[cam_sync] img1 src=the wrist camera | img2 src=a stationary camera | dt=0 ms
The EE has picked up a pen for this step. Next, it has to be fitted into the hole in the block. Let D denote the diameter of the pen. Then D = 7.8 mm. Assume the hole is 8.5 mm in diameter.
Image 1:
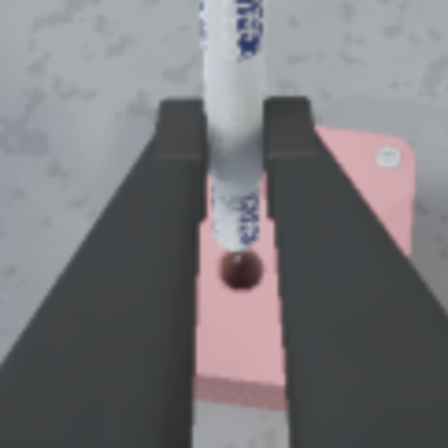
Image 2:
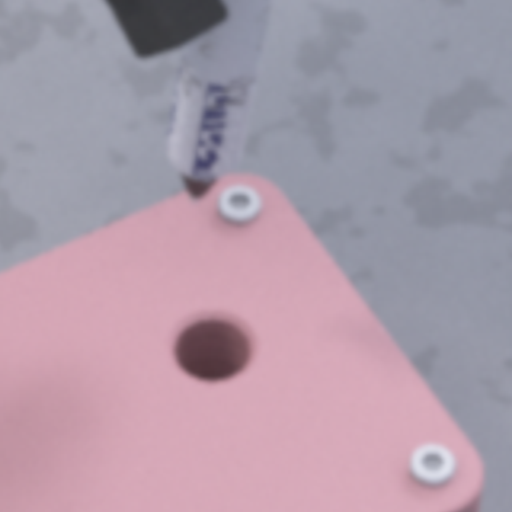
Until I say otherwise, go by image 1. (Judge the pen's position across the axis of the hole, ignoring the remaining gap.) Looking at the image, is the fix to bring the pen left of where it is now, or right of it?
The fix is to bring it right.
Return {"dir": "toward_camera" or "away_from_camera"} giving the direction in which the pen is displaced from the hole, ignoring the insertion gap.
{"dir": "toward_camera"}
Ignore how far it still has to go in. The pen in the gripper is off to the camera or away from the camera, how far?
To the camera, 4.2 mm.
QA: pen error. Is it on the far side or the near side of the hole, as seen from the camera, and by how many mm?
Near side, 4.2 mm
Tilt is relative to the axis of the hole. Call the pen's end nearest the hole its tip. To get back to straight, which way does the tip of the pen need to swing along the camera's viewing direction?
Away from the camera
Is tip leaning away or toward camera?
toward
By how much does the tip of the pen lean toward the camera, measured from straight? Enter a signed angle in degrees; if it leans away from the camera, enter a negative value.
9°
